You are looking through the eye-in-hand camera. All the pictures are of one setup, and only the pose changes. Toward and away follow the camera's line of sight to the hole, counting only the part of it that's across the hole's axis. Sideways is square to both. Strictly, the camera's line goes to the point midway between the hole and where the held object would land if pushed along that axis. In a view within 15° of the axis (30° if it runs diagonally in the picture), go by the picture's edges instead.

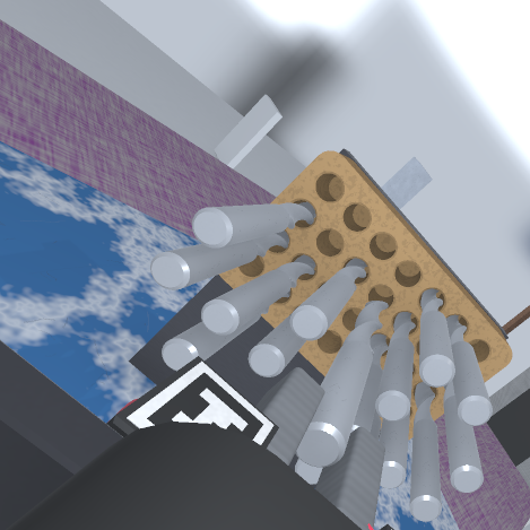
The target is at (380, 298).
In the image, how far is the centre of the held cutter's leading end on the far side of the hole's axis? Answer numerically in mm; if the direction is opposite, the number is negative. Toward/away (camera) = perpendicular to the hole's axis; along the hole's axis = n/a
1

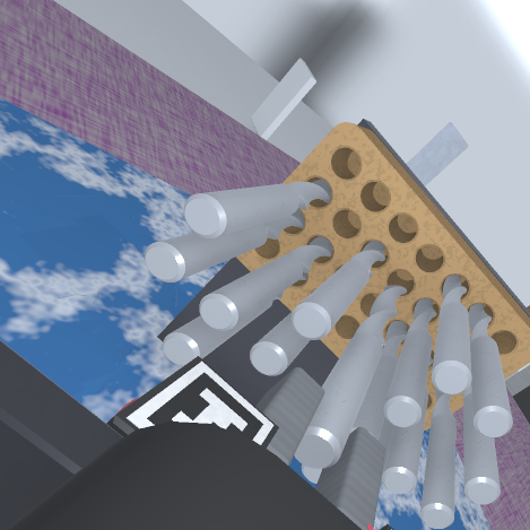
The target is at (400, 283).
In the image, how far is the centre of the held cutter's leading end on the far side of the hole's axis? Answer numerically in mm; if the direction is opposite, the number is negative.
3

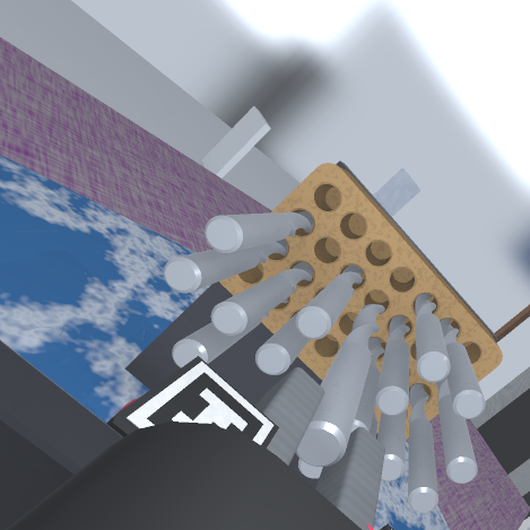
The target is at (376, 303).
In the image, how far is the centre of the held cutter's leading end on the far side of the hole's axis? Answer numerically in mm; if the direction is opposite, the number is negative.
-2

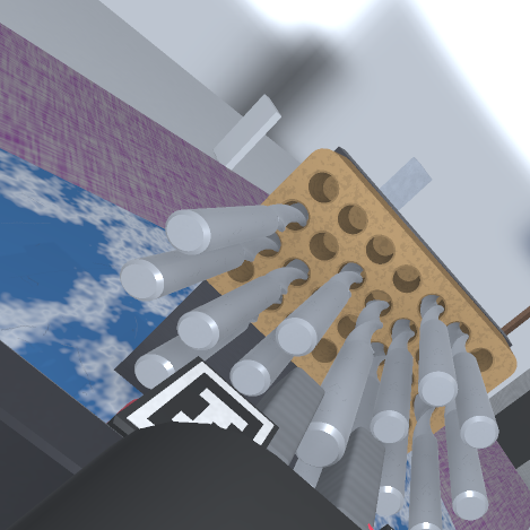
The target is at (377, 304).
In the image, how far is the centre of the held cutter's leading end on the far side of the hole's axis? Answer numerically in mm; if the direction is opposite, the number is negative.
0

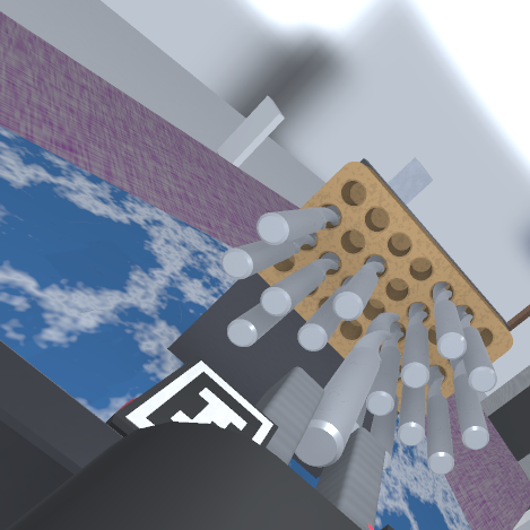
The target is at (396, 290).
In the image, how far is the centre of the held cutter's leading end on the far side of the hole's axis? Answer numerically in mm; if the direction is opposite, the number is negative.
4

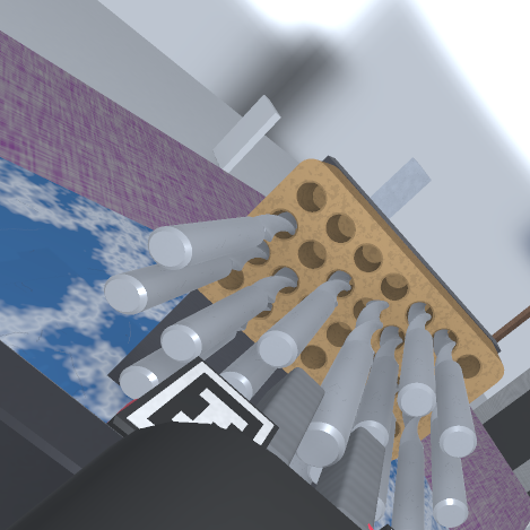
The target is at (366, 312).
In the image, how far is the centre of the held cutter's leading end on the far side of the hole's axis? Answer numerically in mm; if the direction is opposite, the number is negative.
-7
